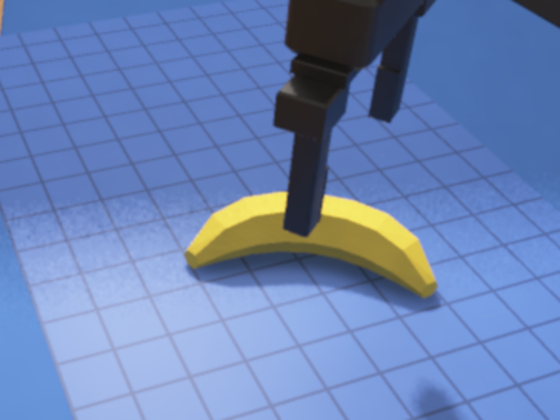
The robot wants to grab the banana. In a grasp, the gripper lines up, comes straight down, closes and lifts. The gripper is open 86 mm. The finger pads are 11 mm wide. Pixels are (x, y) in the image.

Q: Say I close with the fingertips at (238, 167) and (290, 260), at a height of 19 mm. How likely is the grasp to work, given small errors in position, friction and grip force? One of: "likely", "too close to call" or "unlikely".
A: too close to call
